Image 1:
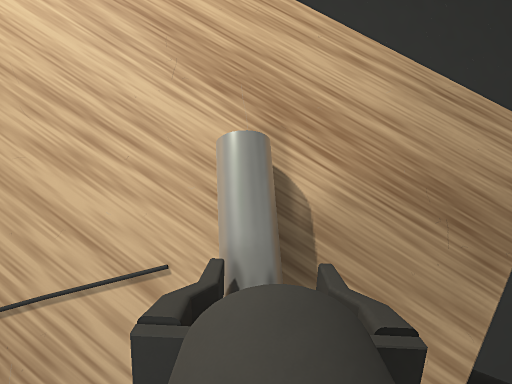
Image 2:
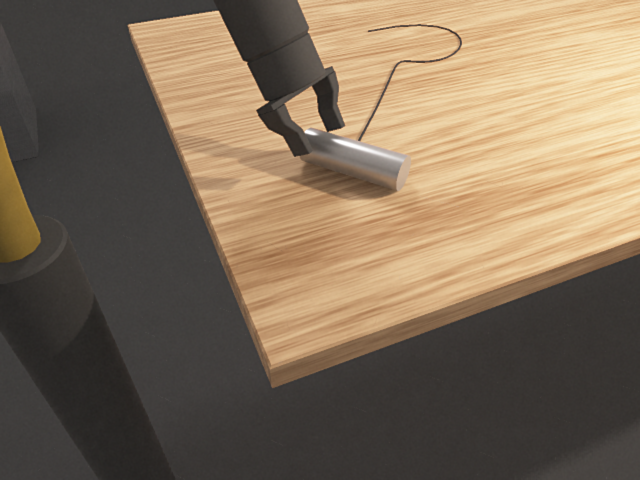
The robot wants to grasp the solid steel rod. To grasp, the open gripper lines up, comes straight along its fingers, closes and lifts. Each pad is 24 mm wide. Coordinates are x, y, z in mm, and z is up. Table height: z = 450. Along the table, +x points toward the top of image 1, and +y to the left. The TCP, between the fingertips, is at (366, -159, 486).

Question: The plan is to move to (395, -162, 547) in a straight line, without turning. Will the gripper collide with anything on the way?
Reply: No
